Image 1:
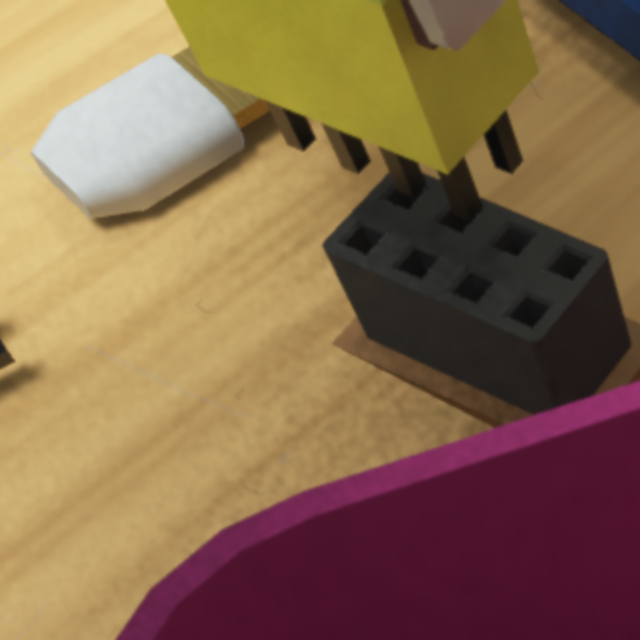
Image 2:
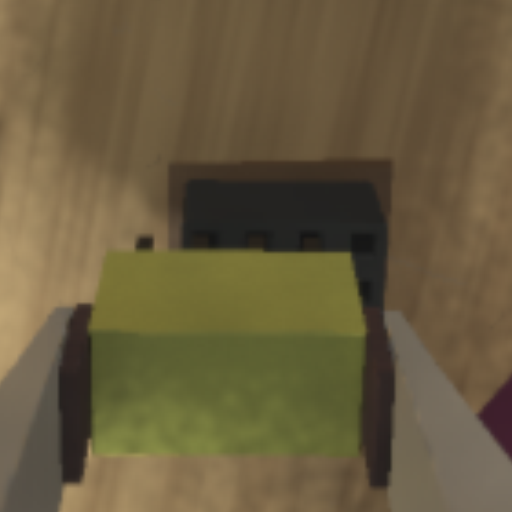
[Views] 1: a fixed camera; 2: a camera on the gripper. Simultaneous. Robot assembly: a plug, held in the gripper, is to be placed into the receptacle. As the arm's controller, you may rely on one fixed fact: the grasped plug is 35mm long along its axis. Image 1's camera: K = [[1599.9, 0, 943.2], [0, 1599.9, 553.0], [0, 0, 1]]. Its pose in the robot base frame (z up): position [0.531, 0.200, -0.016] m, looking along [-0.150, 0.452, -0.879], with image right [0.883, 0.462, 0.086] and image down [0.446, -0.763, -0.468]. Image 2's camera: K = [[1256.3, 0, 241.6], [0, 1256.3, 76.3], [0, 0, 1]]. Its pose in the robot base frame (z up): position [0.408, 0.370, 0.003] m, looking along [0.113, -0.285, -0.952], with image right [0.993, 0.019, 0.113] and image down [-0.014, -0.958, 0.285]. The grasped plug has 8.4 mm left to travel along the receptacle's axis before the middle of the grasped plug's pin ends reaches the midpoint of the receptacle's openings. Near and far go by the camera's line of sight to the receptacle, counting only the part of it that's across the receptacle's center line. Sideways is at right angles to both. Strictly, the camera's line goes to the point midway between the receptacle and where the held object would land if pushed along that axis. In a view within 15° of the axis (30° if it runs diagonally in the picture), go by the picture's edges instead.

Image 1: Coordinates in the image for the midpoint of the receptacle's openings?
(464, 249)
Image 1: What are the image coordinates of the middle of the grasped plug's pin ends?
(405, 153)
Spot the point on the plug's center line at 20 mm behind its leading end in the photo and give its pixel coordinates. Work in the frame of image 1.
(348, 17)
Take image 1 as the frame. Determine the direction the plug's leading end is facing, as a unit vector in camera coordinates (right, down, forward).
[0.01, 0.51, 0.86]
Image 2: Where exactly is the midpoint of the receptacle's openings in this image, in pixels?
(283, 268)
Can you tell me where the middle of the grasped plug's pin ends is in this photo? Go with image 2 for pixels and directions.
(228, 268)
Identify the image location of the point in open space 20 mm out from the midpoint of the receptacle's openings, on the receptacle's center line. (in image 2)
(291, 330)
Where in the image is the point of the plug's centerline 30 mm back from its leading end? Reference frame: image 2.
(227, 375)
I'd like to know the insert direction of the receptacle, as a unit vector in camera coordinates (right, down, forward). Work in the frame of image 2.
[-0.02, -0.28, 0.96]
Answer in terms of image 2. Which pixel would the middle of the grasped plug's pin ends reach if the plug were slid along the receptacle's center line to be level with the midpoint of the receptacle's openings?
(227, 245)
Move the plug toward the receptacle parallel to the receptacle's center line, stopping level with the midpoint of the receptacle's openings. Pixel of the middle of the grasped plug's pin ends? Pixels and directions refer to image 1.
(425, 203)
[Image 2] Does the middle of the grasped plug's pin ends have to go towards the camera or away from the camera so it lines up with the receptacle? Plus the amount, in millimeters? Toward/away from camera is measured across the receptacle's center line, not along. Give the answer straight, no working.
away, 5 mm
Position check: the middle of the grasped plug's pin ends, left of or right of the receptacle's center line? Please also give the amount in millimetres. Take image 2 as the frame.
left, 8 mm
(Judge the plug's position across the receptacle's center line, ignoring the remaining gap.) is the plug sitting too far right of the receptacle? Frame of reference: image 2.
no
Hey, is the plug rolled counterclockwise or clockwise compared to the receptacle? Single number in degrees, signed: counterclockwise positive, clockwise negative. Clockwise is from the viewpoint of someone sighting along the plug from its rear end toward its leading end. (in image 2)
0
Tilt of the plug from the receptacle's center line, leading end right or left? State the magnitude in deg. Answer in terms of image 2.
right, 1 degree
